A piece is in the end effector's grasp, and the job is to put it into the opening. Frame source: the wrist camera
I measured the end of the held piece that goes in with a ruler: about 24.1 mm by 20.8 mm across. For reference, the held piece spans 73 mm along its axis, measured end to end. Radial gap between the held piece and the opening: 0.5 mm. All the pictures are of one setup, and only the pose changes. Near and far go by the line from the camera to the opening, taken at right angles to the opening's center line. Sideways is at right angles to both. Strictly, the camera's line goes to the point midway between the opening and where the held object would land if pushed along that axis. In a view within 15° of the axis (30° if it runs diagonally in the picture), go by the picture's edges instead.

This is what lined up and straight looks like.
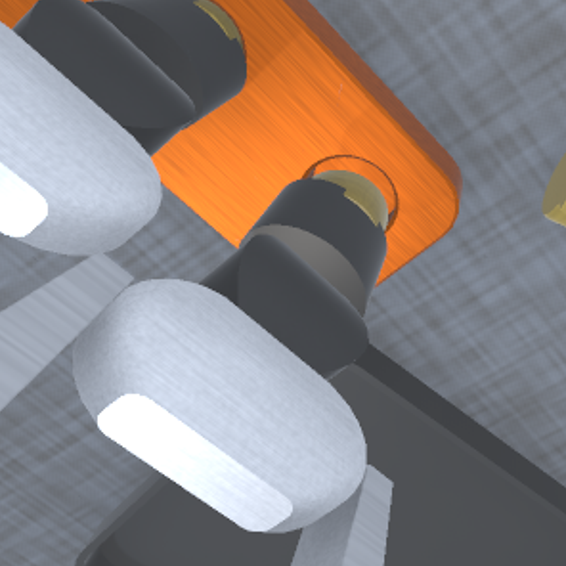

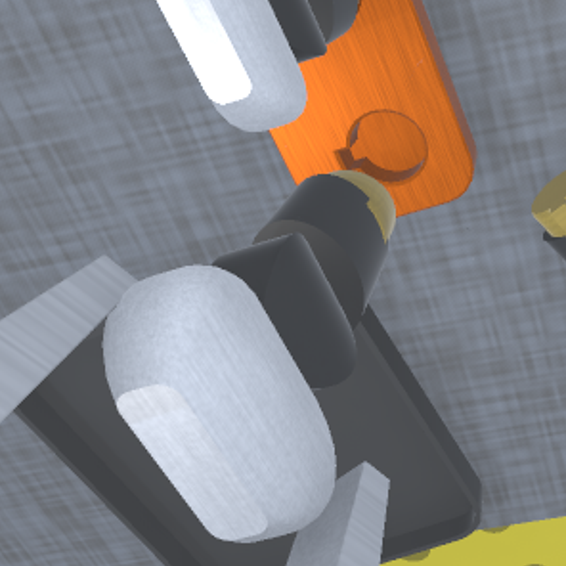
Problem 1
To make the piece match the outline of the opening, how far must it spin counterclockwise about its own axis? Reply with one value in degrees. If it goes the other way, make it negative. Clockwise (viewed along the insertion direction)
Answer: 0
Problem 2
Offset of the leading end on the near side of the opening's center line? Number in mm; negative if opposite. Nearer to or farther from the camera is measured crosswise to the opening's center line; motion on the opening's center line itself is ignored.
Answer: 0

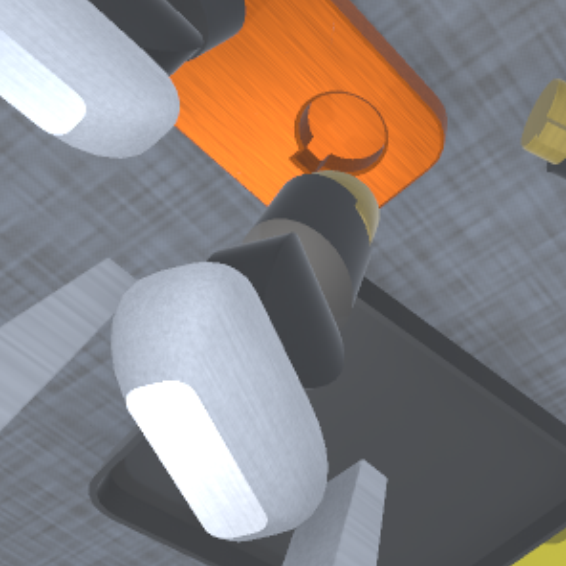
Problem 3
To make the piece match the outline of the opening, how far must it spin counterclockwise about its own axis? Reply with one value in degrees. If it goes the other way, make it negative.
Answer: 26
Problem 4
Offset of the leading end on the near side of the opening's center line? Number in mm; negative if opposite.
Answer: -7

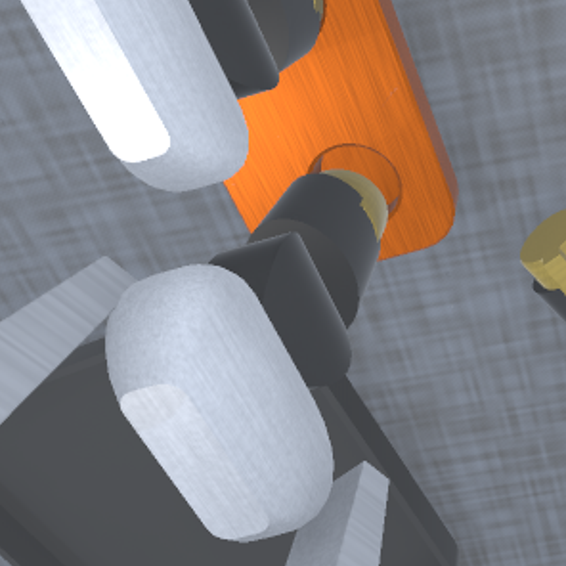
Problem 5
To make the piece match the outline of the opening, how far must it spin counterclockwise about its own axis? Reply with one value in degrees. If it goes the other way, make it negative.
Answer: 0
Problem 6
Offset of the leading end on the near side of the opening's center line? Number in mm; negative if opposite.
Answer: 0

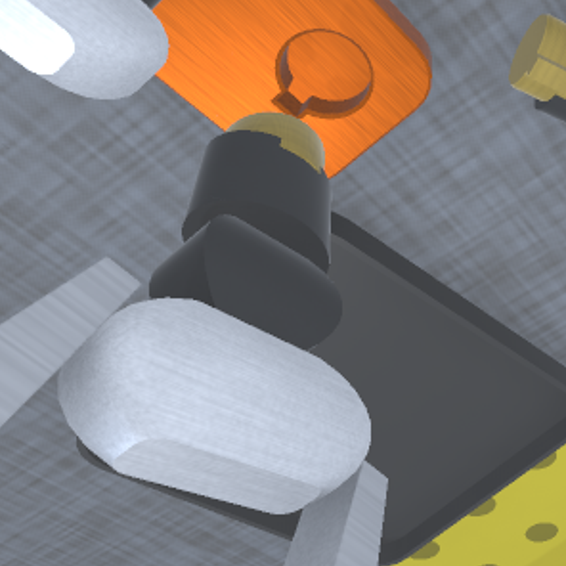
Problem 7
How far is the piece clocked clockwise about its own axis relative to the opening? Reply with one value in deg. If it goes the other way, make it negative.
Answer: 0
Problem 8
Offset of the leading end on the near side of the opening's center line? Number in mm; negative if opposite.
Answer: -9

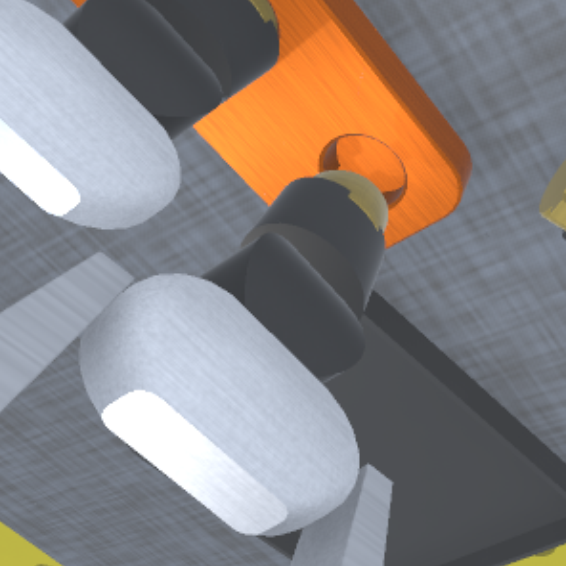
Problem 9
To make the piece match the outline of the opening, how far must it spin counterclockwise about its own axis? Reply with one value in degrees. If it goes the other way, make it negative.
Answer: 1
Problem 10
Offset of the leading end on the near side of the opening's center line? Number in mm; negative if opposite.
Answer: 3

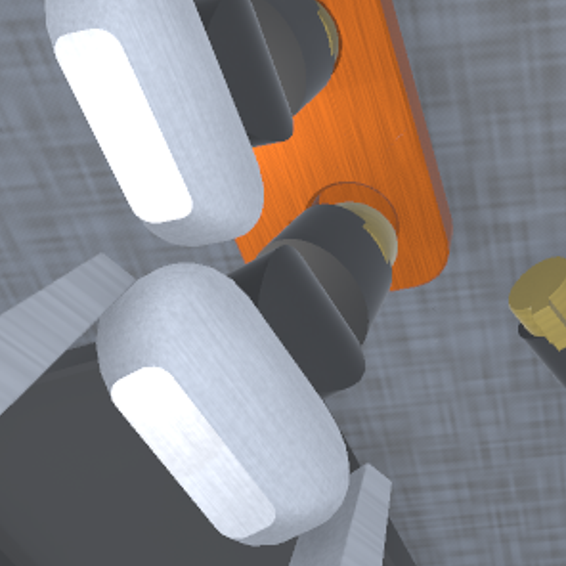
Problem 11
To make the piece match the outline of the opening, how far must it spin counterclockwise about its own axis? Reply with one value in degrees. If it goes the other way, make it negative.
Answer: -17
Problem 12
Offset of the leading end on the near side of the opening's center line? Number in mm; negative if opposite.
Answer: 2
